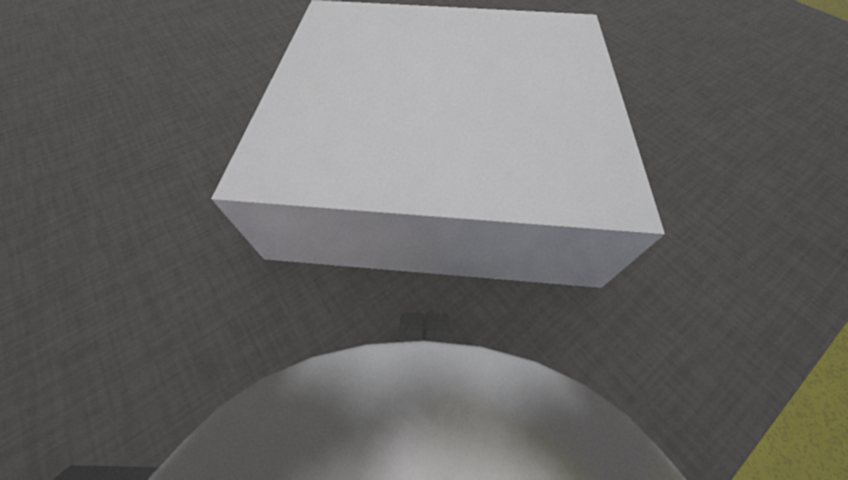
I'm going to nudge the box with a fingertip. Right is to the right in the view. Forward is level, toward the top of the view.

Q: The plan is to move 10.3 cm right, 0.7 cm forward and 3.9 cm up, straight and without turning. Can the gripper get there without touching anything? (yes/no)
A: yes

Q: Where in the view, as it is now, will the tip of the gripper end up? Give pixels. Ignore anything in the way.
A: (759, 264)

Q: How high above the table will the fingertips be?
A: 4.5 cm

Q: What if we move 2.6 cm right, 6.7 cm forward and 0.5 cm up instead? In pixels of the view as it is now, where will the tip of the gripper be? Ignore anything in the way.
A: (478, 183)
